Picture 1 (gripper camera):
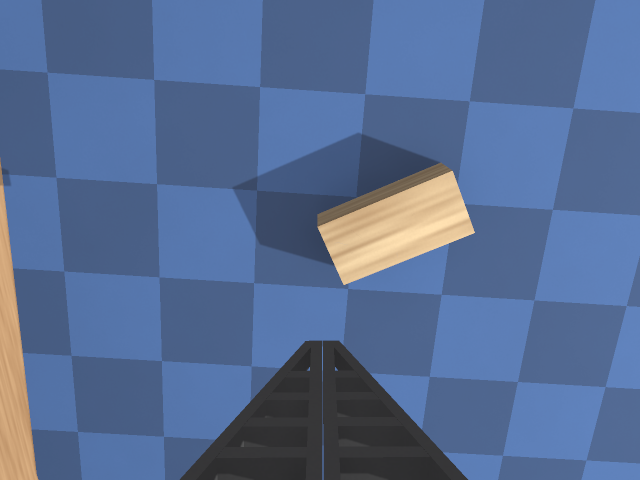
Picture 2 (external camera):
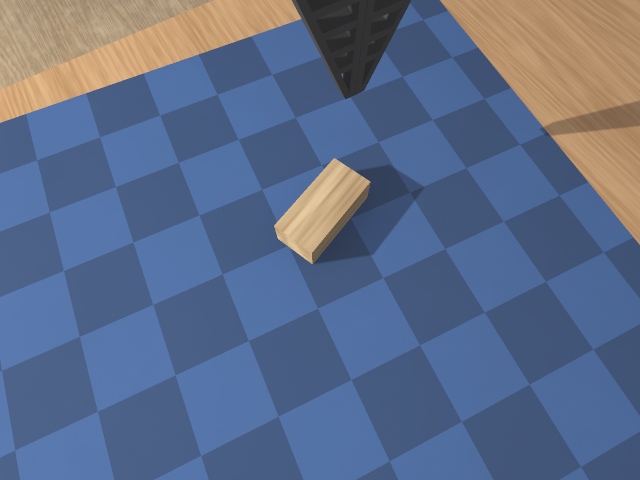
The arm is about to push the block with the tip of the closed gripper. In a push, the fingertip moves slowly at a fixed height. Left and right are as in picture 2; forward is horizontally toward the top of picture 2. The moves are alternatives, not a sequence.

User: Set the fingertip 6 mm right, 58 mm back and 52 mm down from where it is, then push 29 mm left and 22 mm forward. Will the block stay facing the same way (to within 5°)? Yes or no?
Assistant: No

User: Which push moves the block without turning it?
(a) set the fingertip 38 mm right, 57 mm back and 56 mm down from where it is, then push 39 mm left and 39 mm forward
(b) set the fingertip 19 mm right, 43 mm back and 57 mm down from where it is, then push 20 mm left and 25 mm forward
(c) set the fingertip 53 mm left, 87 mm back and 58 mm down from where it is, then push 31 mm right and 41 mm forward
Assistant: (c)

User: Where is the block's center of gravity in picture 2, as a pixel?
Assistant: [323, 210]
